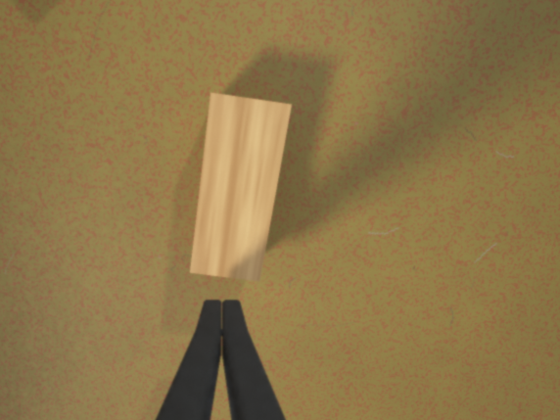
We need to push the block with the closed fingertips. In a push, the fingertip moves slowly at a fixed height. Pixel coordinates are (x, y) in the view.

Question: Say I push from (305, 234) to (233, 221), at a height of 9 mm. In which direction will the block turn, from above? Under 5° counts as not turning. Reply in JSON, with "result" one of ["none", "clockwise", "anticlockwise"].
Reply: {"result": "clockwise"}
